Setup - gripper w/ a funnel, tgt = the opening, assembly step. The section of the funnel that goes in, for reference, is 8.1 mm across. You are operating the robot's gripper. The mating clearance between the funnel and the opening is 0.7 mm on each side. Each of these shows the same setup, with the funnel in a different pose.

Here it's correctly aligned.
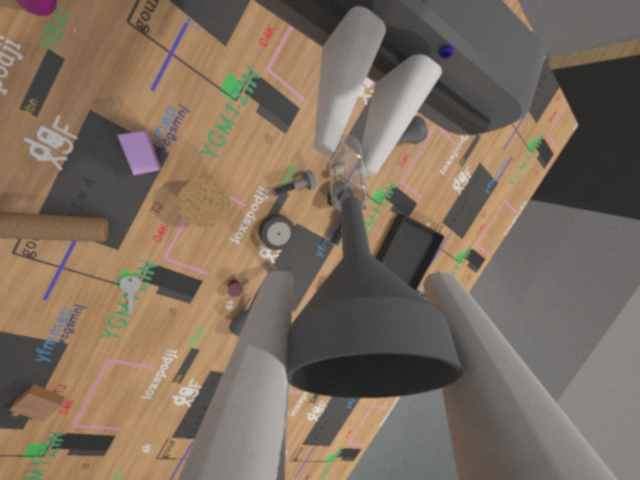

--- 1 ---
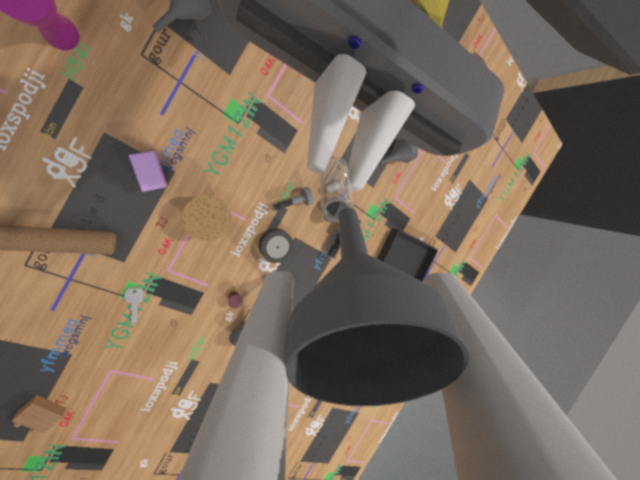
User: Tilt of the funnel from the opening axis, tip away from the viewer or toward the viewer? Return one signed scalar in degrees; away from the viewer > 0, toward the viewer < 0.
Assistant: 6
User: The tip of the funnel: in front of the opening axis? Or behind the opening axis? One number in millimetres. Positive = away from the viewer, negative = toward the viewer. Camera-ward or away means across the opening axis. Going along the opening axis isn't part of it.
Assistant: -8.6
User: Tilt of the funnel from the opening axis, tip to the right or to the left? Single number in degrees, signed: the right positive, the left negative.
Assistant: -1
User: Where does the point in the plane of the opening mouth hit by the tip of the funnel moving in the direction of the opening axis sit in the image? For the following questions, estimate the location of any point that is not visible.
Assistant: [344, 192]
